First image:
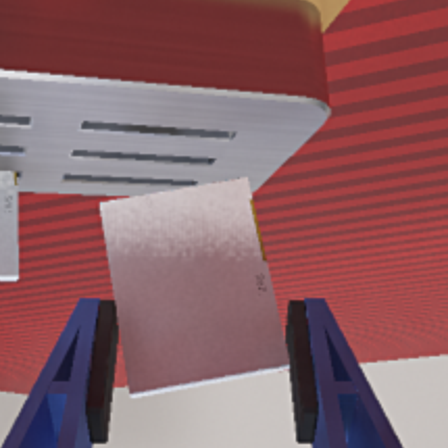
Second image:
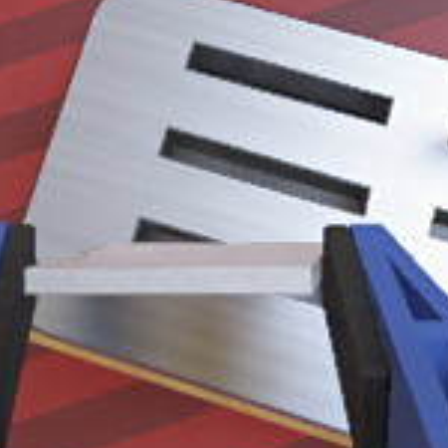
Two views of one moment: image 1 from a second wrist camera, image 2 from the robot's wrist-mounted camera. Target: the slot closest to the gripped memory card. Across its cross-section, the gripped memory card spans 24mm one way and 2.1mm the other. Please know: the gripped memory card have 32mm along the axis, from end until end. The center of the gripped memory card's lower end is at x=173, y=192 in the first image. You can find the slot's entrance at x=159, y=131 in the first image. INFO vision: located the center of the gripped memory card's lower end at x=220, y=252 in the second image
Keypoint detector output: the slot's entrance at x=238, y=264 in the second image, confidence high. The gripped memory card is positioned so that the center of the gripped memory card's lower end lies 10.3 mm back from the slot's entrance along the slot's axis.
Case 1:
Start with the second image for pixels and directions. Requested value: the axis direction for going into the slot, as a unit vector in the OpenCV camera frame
[0.06, 0.33, 0.94]

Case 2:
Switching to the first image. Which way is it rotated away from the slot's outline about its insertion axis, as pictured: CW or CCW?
CCW

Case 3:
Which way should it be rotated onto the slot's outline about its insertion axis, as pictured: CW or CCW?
CW

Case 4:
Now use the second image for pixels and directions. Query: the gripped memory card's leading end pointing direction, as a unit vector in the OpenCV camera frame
[0.18, 0.19, 0.96]

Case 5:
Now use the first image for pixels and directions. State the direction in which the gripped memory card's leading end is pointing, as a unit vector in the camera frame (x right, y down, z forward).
[-0.18, -0.93, 0.33]

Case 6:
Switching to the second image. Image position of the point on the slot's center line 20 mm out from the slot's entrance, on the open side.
x=235, y=251

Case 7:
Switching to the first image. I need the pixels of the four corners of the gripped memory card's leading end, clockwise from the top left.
x=99, y=201, x=247, y=176, x=246, y=182, x=101, y=208

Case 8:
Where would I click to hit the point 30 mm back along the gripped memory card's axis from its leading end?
x=208, y=369

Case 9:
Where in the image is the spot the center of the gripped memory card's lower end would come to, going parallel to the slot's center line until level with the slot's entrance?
x=170, y=132

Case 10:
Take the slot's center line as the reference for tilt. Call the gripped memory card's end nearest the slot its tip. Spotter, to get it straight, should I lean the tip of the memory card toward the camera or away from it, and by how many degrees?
Toward the camera, 8°

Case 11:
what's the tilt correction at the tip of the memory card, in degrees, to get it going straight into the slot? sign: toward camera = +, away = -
+8°

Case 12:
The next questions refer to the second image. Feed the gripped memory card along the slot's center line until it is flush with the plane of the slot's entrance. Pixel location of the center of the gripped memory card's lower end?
x=223, y=259

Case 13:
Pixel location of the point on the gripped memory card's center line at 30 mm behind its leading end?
x=168, y=279

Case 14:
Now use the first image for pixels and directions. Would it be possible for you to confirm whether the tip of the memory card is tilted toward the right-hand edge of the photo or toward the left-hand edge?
It is tilted toward the left-hand edge.
